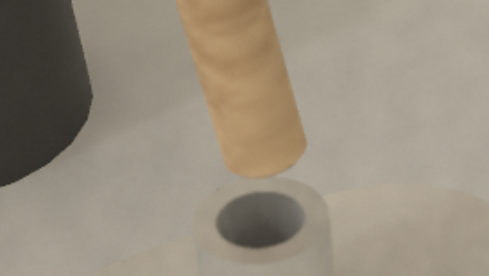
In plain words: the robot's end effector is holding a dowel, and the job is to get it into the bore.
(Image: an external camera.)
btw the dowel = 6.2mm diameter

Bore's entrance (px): [260, 219]
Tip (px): [267, 157]
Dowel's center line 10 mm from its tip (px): [233, 41]
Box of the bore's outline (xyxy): [215, 191, 305, 248]
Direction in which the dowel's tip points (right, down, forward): [0.22, 0.76, 0.62]
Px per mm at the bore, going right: 13.8
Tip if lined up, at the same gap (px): [255, 180]
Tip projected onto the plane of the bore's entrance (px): [271, 196]

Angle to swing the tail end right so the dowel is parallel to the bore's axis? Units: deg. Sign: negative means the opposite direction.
+8

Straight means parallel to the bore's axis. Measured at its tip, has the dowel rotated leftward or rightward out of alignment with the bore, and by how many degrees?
Rightward, 8°

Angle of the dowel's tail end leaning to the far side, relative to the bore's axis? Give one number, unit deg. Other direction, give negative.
+5

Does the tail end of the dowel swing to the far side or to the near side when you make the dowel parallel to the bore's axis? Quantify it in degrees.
5° to the near side

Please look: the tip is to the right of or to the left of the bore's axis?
Right

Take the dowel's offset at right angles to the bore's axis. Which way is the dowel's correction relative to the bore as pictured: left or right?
Left

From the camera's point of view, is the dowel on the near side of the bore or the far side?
The far side.

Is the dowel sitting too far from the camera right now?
Yes
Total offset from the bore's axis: 3 mm
